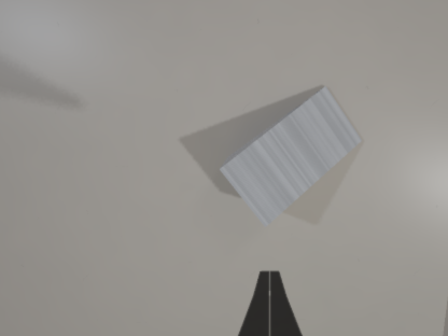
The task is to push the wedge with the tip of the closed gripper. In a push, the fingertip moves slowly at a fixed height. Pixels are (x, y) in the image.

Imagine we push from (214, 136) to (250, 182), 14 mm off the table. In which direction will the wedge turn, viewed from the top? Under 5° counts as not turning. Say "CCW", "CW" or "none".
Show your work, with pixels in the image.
In the image, it goes mostly down.
The center of mass is at (280, 162).
The push's line passes left of the center of mass.
Pushing down, left of the center of mass, turns it counterclockwise.
Answer: CCW
